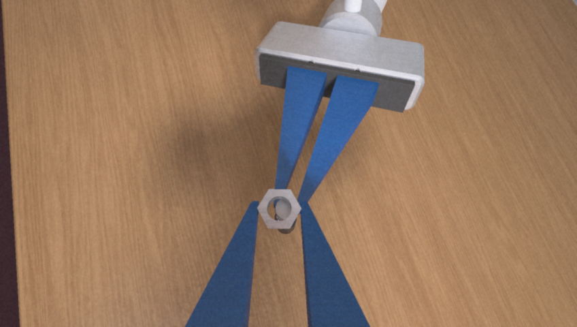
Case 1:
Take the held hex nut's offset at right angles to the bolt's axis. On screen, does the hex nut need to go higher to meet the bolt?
Yes
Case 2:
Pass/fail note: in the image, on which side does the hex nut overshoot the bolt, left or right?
Left
